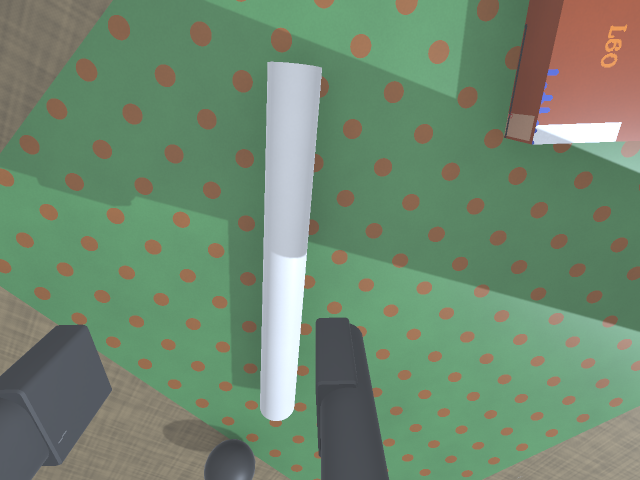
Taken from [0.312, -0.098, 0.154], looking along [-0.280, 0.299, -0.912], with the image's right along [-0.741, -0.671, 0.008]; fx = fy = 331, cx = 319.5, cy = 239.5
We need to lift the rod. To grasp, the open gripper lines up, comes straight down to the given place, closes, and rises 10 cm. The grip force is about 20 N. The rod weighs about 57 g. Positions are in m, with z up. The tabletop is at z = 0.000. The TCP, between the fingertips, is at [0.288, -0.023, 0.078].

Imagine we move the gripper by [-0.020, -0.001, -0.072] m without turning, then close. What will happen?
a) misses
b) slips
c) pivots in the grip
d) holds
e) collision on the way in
d

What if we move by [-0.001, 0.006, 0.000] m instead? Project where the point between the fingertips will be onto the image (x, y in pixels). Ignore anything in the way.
[201, 369]

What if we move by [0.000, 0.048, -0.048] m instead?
[181, 340]
